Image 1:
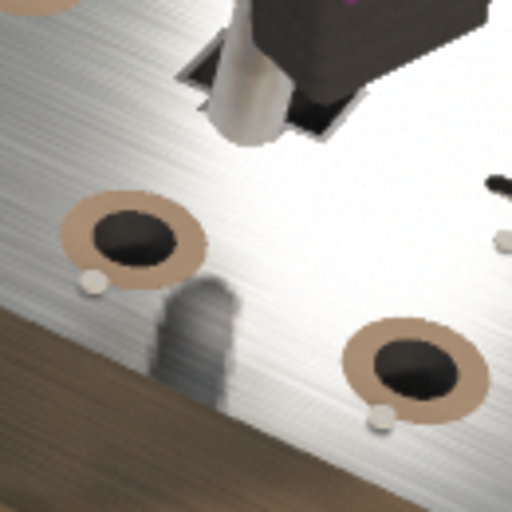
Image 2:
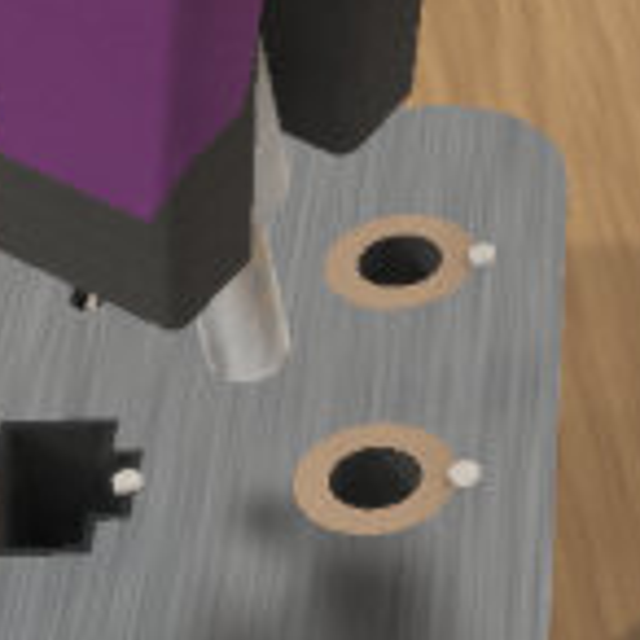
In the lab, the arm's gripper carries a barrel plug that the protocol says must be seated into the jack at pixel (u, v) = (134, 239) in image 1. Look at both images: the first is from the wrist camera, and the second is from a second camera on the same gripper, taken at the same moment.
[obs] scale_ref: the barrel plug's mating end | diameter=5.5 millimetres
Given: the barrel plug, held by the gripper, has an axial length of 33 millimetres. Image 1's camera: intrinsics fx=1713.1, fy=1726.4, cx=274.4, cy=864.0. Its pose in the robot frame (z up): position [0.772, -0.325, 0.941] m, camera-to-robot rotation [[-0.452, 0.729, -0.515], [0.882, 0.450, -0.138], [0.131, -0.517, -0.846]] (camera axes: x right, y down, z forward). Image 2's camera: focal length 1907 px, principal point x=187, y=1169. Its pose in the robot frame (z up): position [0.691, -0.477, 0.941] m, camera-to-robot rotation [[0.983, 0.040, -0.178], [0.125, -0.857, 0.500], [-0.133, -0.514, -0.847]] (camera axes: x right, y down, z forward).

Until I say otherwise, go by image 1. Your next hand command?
Swing the barrel plug's top 7.2 degrees left and 4.6 degrees towards the camera, pivoting on its tip. Move the barrel plug 7 mm left and 6 mm towards the camera. Then slide it straight in.
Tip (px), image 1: x=241, y=132
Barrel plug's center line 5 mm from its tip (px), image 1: x=258, y=68
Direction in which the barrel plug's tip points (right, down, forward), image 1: [-0.26, 0.57, 0.78]
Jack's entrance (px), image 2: x=375, y=478
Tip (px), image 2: x=252, y=365
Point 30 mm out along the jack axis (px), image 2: x=347, y=13
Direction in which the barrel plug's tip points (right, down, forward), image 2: [0.24, 0.58, 0.78]
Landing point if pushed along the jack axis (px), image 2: x=261, y=442
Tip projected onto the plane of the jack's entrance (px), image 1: x=232, y=202

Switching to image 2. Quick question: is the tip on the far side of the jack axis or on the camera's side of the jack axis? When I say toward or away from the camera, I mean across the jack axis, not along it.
Far side

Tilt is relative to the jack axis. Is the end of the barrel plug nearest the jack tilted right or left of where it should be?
right

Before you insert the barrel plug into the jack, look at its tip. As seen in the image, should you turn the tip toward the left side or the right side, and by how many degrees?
The left side, 6.4 degrees
